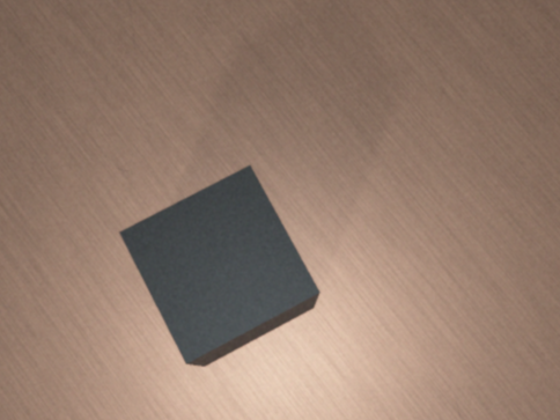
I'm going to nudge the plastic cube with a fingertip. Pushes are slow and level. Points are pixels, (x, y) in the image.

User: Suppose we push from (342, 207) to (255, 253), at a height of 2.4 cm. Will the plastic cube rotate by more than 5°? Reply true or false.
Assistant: false

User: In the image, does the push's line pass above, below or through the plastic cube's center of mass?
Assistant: Through it
